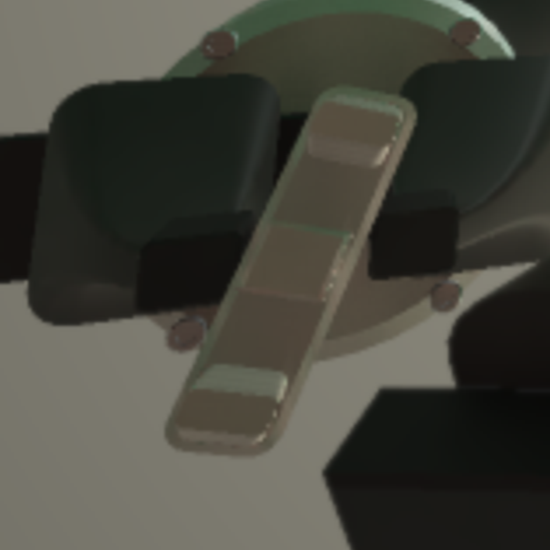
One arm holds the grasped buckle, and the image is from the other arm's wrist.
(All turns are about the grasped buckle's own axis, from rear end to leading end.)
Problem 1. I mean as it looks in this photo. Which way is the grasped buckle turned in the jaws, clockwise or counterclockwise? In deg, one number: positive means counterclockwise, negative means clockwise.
-18
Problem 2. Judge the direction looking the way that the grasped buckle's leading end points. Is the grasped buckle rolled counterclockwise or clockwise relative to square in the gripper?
Counterclockwise
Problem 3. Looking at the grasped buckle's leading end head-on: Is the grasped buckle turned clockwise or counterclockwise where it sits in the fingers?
Clockwise
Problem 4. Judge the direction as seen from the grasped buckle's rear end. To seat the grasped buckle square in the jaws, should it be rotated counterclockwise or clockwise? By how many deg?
Clockwise, 18°
